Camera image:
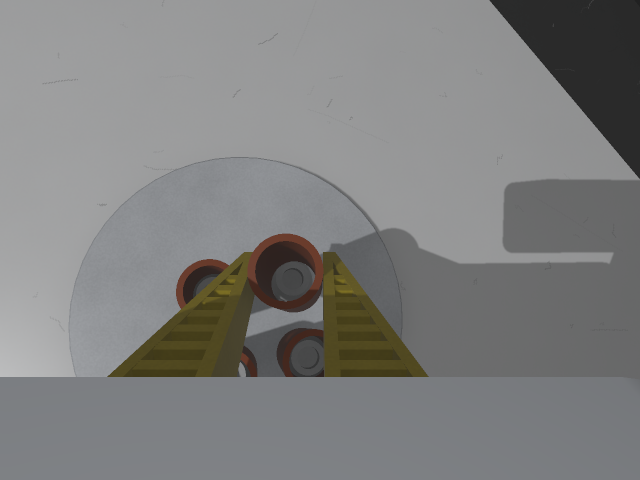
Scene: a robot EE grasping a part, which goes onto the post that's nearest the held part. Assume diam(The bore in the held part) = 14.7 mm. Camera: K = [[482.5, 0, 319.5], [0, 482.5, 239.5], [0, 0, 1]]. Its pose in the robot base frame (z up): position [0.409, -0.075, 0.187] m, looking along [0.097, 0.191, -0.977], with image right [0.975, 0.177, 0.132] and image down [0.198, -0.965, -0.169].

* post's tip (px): (292, 278)
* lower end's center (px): (294, 283)
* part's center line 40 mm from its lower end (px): (285, 270)
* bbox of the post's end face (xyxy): [275, 262, 309, 295]
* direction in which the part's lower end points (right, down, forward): [0.00, 0.17, 0.99]
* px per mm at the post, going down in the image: 3.0
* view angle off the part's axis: 5°

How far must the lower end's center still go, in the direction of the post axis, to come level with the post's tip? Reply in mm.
Can't tell exactly when looking along the axis: about 0 to 12 mm. A side view would settle it.
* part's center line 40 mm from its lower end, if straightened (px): (307, 270)
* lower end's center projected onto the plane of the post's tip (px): (293, 284)

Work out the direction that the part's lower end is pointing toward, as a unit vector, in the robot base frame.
[0.13, 0.03, -0.99]

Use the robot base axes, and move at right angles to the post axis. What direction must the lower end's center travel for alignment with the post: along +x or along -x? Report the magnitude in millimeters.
-x, 0.6 mm

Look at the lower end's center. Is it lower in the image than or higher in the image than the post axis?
lower

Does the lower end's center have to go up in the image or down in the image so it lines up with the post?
up

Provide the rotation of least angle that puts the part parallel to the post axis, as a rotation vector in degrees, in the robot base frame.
[-1, 7, 0]

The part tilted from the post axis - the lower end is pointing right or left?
right

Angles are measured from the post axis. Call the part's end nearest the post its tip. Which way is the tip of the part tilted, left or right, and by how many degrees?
Right, 8 degrees
